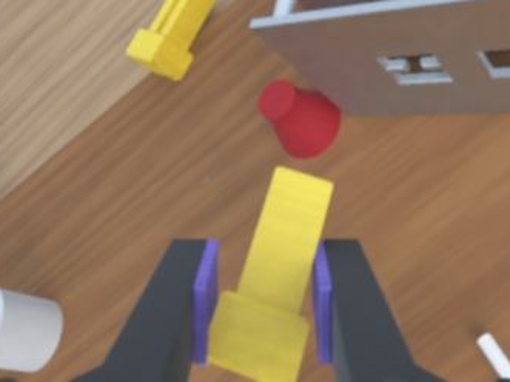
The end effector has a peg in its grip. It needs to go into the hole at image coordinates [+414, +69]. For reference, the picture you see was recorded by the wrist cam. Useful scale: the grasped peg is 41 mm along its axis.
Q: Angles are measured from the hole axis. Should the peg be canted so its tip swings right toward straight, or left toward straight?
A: Left
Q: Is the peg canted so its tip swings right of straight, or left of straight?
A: Right
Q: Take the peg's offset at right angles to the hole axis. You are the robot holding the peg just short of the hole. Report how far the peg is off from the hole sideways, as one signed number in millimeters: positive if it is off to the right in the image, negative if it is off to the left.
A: -23 mm
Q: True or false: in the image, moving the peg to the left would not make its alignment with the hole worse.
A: False
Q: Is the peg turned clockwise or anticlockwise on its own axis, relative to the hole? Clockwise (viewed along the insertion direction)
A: Clockwise
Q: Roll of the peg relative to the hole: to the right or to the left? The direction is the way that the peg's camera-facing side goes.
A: Right
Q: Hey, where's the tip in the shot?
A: (304, 180)
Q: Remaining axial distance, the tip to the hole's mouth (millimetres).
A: 34 mm
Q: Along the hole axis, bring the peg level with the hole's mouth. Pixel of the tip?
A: (328, 54)
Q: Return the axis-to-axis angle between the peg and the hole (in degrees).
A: 5.6°
